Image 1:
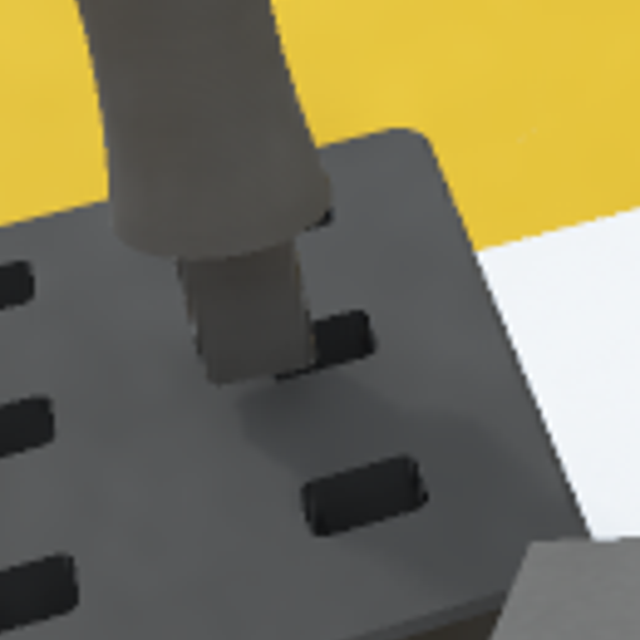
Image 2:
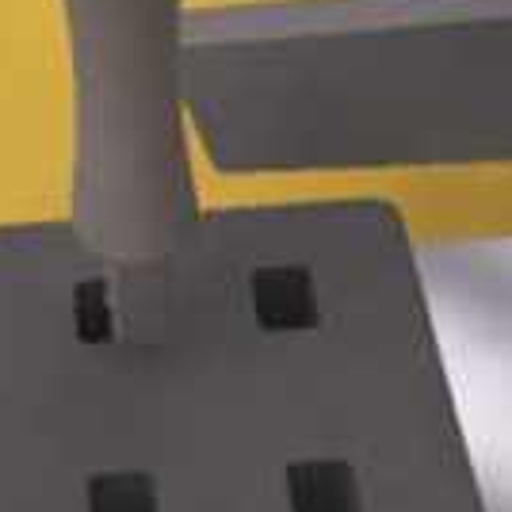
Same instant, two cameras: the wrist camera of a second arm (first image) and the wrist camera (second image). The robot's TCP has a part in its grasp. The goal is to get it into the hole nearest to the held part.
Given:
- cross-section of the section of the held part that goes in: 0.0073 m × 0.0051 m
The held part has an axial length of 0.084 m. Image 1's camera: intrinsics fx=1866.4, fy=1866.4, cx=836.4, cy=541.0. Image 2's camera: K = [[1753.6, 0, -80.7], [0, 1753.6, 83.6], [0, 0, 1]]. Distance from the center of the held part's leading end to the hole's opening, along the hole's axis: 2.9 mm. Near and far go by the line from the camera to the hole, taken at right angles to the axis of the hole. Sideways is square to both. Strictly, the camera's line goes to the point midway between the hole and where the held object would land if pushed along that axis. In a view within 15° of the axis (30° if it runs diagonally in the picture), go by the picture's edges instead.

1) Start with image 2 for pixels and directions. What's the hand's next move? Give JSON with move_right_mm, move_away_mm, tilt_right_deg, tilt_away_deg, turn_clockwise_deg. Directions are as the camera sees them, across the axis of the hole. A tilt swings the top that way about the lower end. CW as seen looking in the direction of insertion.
{"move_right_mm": -3.1, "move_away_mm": 3.7, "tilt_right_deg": 0, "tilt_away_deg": -5, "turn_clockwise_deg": 0}
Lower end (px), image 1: (258, 354)
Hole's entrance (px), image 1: (318, 344)
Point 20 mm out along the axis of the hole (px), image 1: (237, 98)
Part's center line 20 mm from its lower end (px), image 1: (196, 91)
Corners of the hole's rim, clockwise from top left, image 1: (257, 336), (364, 307), (380, 353), (269, 384)
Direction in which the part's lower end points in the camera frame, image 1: [-0.04, 0.70, 0.71]
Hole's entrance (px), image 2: (105, 310)
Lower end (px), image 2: (140, 317)
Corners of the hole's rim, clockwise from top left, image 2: (72, 281), (132, 277), (138, 340), (77, 344)
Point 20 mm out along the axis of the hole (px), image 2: (92, 142)
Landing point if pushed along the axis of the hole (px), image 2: (141, 340)
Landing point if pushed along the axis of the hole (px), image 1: (270, 386)
